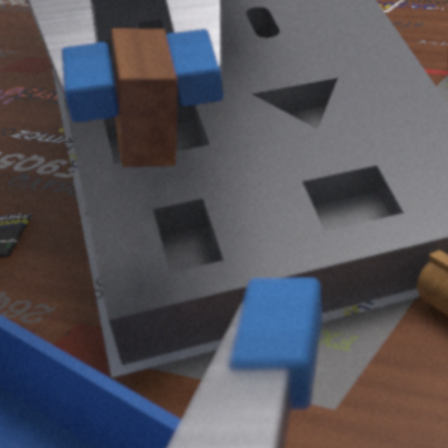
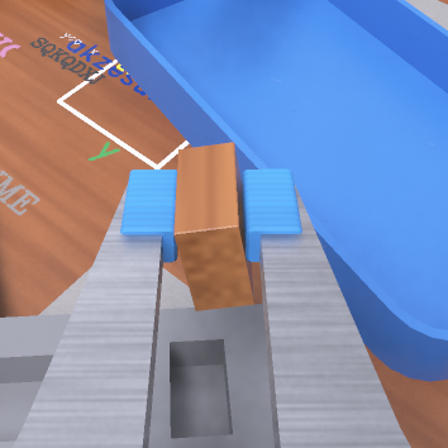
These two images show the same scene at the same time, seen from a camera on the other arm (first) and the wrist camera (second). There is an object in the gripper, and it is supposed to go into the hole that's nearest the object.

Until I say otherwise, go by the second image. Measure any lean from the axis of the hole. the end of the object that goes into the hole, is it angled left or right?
right
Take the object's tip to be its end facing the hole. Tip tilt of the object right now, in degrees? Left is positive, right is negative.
-9°
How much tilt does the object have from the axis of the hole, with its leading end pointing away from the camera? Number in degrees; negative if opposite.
4
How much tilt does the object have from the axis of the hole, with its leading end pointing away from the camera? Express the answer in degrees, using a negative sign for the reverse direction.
4
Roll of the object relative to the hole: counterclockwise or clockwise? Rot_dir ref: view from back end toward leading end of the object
clockwise
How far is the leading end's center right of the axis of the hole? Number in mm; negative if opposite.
5.1
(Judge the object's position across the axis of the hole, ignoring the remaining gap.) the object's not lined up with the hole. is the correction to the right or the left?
to the left
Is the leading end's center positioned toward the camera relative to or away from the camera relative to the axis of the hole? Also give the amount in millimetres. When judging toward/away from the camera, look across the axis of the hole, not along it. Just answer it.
away, 4.1 mm
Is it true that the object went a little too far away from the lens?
Yes
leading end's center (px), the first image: [144, 139]
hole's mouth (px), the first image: [187, 234]
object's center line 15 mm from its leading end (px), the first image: [143, 77]
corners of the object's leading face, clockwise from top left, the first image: [114, 113], [164, 112], [176, 166], [122, 168]
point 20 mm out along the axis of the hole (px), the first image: [174, 169]
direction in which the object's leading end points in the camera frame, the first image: [-0.17, 0.79, 0.58]
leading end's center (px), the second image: [223, 262]
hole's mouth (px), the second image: [199, 385]
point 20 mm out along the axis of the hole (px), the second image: [198, 323]
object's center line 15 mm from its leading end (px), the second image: [211, 206]
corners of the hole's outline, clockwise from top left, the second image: [169, 342], [223, 339], [233, 434], [170, 438]
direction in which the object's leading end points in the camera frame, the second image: [0.16, 0.78, 0.61]
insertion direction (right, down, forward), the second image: [-0.01, 0.83, 0.56]
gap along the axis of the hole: 32.7 mm
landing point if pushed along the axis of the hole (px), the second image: [222, 369]
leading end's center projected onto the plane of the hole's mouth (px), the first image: [167, 249]
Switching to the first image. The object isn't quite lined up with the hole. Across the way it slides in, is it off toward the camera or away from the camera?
toward
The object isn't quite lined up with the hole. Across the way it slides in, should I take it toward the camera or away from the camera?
away
